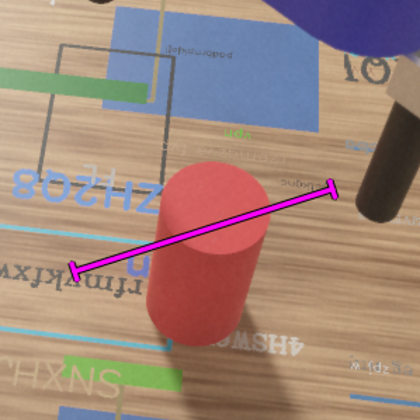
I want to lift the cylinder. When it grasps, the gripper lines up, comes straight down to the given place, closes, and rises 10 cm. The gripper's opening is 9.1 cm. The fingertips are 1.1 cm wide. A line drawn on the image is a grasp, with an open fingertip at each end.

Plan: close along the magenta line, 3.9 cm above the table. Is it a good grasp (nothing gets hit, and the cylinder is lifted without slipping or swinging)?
Yes
